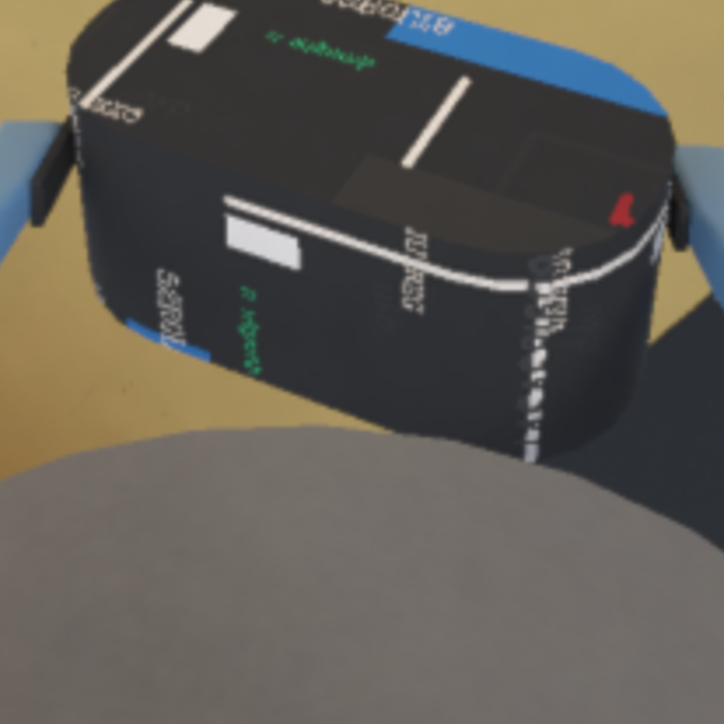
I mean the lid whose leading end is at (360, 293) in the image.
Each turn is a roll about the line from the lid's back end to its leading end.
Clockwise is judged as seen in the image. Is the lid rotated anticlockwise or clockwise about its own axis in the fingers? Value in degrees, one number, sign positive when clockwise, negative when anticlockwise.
24
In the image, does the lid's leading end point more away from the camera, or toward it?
away
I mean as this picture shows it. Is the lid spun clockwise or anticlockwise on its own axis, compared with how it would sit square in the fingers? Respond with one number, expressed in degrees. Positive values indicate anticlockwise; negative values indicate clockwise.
-24
